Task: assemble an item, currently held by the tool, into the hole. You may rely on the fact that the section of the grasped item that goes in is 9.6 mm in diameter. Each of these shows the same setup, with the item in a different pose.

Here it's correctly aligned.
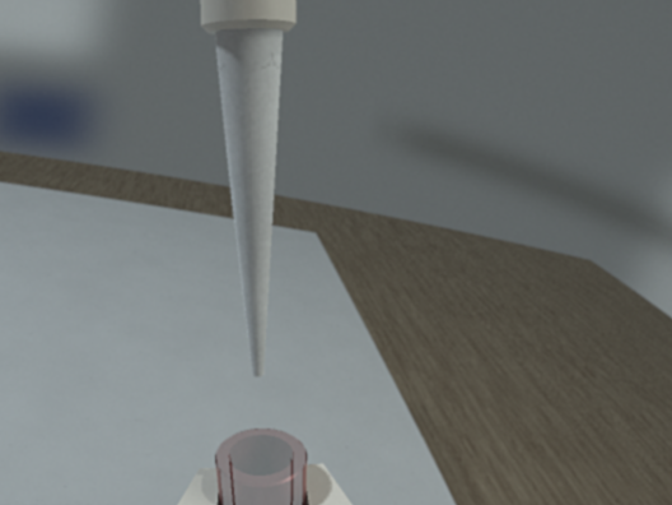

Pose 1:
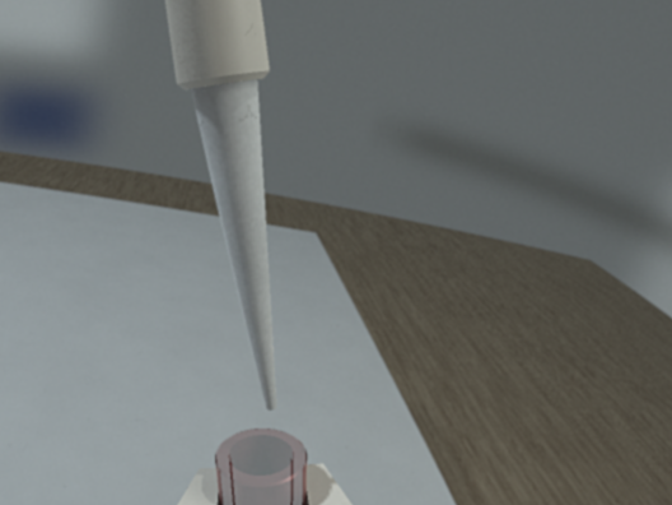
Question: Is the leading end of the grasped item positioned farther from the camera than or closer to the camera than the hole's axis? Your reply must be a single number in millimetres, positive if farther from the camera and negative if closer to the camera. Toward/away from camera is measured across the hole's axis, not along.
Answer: 0.4
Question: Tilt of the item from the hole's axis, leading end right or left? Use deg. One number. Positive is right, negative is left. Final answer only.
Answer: 6
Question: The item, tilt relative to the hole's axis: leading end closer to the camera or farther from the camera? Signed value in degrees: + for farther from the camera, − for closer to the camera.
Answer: 0
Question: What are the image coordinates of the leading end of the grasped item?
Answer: (271, 407)
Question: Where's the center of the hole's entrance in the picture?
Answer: (260, 454)
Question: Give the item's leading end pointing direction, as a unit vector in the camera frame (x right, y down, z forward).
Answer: [0.12, 0.94, 0.33]

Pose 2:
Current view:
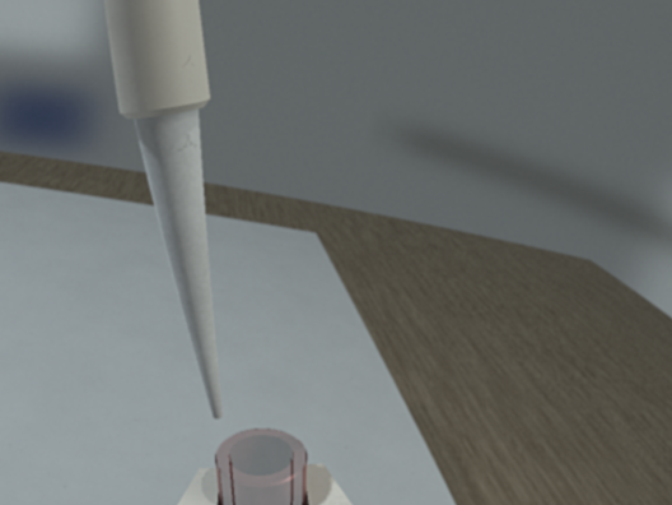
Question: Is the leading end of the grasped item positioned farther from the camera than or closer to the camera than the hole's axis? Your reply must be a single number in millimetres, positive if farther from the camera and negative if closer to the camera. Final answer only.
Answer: 3.8
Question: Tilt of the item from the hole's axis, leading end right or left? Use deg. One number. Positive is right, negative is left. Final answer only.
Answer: 5
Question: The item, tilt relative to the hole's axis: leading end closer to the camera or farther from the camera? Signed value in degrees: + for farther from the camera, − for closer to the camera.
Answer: 2
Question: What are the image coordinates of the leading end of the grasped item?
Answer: (217, 415)
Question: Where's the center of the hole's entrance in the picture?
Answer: (260, 454)
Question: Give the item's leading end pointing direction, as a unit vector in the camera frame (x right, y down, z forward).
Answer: [0.10, 0.92, 0.37]

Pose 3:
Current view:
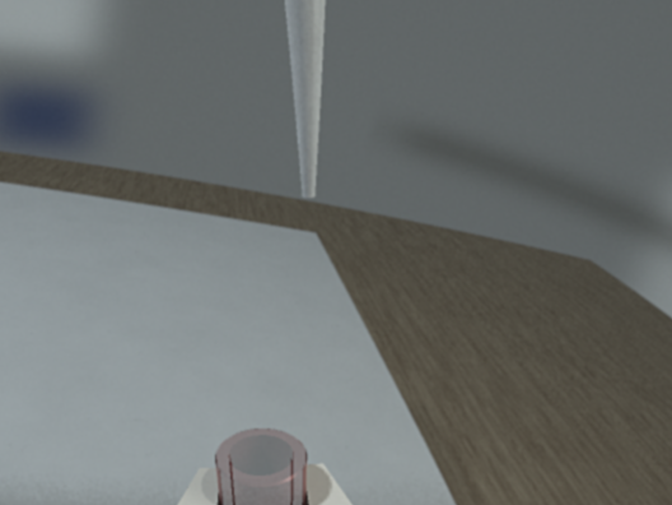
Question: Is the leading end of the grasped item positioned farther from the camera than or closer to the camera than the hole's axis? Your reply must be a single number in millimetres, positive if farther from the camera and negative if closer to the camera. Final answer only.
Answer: 6.3
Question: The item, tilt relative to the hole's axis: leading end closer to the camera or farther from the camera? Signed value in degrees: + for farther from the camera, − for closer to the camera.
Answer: -9
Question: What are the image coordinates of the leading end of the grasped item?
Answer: (308, 197)
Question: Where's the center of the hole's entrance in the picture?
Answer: (260, 454)
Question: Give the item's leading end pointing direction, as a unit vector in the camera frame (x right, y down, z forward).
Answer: [0.02, 0.98, 0.18]

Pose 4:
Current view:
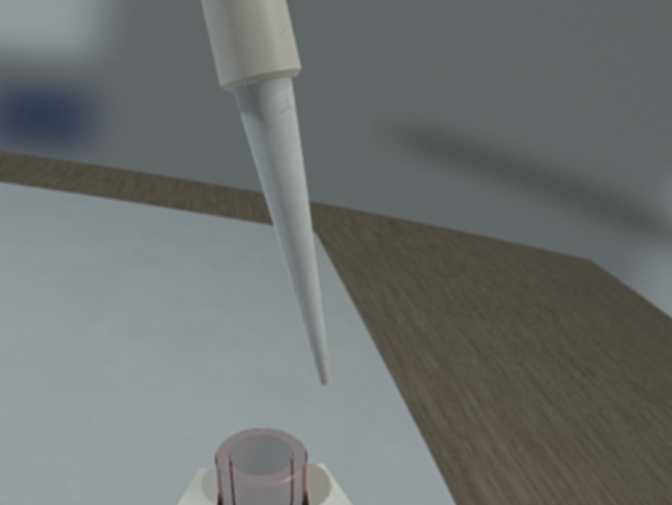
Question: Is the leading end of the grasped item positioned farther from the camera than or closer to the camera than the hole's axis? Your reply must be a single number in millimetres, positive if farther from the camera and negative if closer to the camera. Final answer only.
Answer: 7.5
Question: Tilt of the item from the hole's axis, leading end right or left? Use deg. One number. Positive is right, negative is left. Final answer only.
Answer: 11
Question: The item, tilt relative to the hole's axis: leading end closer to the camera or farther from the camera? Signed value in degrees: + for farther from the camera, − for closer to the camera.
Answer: -4
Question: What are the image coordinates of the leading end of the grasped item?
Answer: (325, 382)
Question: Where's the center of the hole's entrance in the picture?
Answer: (260, 454)
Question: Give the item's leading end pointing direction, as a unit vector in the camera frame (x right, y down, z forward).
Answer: [0.21, 0.94, 0.25]

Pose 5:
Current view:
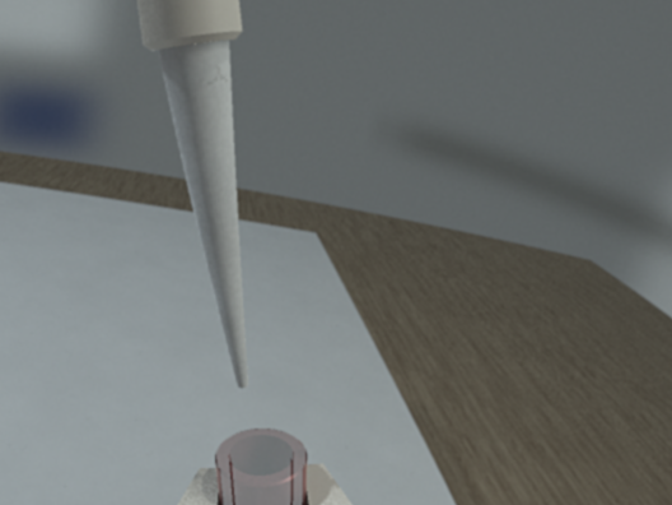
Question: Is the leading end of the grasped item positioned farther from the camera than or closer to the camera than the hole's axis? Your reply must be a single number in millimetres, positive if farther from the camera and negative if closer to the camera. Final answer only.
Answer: -0.7
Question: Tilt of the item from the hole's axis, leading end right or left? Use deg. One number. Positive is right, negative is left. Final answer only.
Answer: 5
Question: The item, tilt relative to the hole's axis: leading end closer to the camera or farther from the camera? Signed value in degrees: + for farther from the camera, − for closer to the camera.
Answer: 4
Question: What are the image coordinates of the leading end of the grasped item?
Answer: (242, 384)
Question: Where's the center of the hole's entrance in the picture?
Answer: (260, 454)
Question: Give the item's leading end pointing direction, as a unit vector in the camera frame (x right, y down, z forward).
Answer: [0.10, 0.91, 0.39]
